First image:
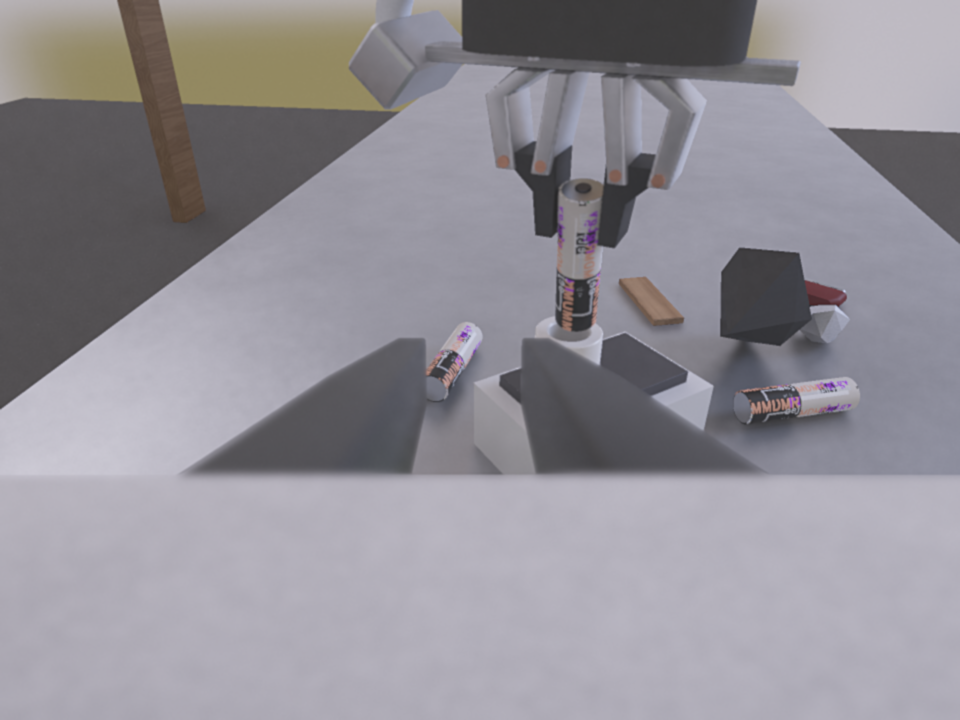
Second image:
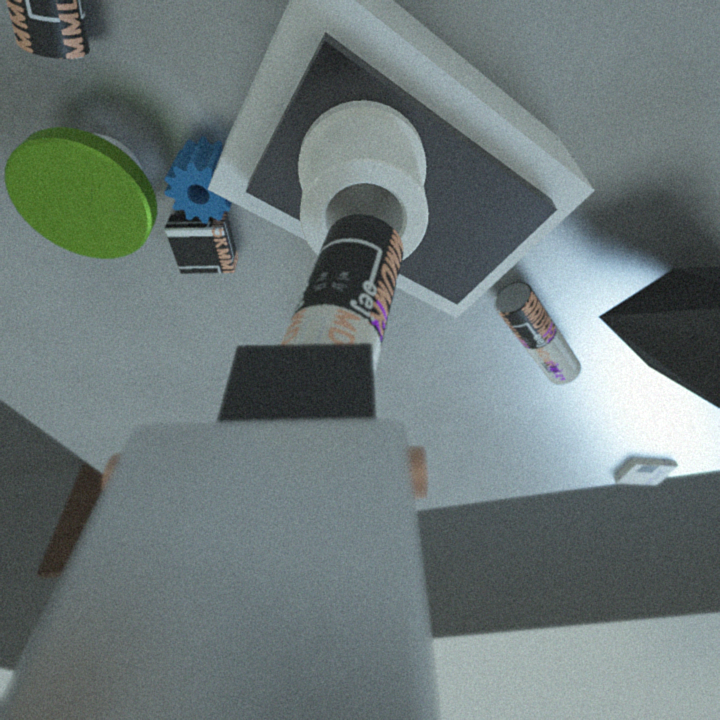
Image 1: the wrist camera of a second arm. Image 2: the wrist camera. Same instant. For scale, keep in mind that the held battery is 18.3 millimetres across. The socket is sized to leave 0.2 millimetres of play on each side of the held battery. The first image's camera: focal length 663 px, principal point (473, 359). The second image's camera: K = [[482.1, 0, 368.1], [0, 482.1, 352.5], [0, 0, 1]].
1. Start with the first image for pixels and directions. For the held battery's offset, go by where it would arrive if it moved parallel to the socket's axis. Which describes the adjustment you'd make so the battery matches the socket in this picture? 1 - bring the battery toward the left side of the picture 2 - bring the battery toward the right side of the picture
1

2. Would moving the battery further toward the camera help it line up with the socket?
No

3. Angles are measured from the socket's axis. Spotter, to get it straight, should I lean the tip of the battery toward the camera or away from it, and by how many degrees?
Toward the camera, 13°
